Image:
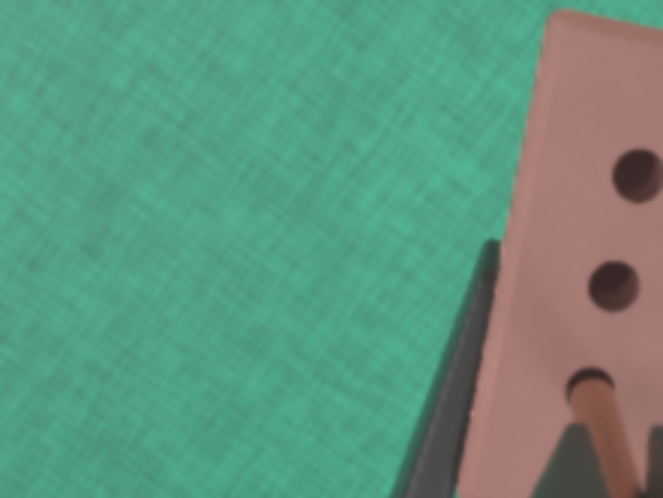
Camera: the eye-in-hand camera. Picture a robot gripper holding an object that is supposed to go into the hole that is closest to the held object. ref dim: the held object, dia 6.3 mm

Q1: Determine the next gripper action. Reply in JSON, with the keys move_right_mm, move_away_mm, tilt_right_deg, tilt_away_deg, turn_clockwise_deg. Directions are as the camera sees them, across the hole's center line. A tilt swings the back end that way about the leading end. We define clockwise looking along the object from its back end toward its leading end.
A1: {"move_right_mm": 0.0, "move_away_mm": 0.0, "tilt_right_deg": 0, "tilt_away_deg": 0, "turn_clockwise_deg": 0}
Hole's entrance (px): (590, 391)
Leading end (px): (592, 401)
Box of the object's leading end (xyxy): [569, 379, 616, 424]
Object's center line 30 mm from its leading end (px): (610, 477)
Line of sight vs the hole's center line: 16°
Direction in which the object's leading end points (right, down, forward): [-0.02, -0.34, 0.94]
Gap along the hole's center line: 5.0 mm
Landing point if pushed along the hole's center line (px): (590, 391)
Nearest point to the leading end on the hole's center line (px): (592, 401)
